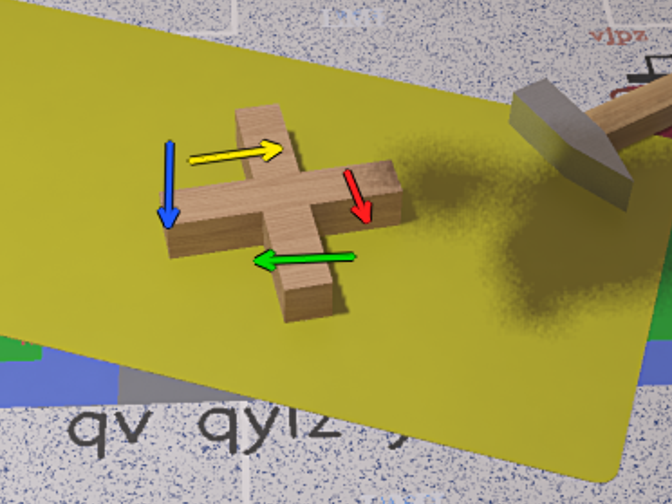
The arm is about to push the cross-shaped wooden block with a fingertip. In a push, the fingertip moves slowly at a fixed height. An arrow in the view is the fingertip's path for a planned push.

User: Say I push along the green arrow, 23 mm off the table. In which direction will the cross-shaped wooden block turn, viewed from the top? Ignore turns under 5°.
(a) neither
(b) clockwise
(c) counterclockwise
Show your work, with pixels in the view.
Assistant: The push goes from (352, 256) to (257, 260).
In the view, it goes mostly left.
The center of mass is at (281, 208). Projected to the push's height, it's at (281, 197).
The push's line passes below the center of mass.
Pushing left, below the center of mass, turns it clockwise.
Answer: b
